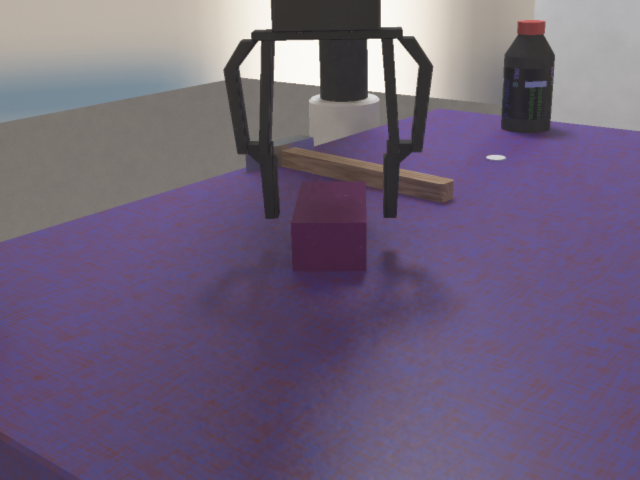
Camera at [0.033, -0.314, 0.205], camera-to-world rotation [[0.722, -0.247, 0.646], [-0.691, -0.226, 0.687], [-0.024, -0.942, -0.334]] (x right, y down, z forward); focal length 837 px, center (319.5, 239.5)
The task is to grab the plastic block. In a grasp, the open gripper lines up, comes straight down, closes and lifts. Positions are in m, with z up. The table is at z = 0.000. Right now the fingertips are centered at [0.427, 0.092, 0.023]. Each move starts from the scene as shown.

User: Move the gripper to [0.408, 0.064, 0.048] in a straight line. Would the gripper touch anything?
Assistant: No

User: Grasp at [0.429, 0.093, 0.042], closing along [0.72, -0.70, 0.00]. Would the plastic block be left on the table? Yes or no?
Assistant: Yes

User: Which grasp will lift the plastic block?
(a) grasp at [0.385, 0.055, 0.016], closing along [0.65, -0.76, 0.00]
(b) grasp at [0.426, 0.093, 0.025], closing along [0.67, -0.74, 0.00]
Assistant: (b)

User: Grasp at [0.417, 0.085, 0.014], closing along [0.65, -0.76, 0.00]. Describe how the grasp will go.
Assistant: It's held firmly, and lifts cleanly.

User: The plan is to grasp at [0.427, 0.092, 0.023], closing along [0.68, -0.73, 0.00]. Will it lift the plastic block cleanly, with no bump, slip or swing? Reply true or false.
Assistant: true

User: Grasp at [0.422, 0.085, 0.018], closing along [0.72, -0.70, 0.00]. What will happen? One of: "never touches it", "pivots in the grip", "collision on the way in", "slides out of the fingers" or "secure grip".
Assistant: secure grip

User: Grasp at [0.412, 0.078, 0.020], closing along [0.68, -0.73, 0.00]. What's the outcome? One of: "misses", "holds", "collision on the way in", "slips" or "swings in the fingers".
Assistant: holds

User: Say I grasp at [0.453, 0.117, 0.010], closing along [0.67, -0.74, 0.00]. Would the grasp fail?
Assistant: No

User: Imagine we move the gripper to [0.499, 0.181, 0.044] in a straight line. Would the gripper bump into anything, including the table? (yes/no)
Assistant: no
